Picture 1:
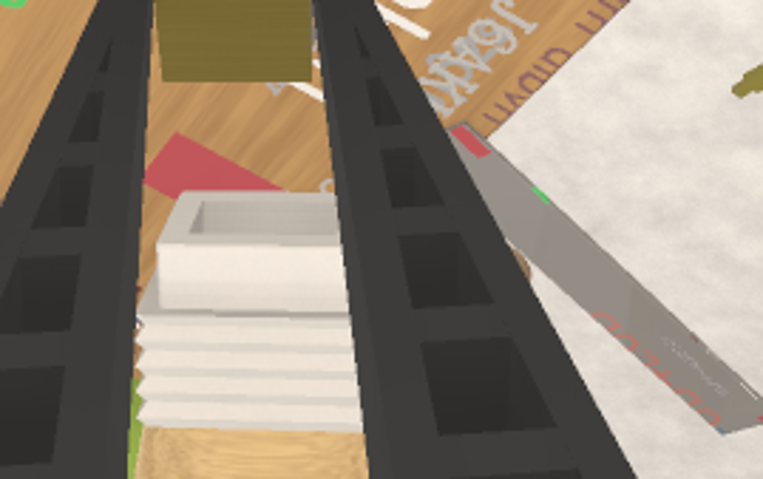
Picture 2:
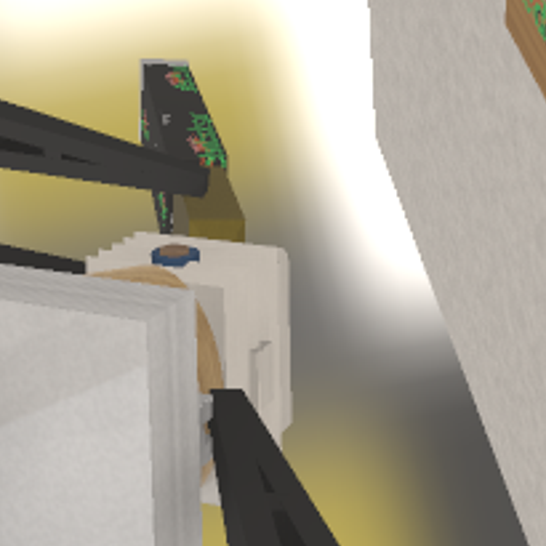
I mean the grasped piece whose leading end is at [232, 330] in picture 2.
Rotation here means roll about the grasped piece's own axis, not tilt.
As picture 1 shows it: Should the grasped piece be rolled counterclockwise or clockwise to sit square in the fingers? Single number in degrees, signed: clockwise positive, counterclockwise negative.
-3.6

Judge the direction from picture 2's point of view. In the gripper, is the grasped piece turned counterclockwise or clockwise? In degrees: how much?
Counterclockwise, 3.6°

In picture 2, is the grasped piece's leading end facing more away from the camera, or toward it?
Away
